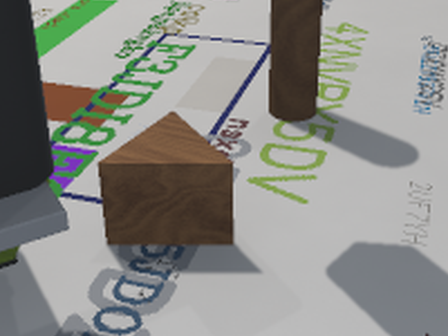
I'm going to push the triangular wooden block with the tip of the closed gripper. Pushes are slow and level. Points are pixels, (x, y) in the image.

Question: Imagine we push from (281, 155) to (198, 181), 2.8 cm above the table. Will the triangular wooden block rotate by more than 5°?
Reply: Yes.
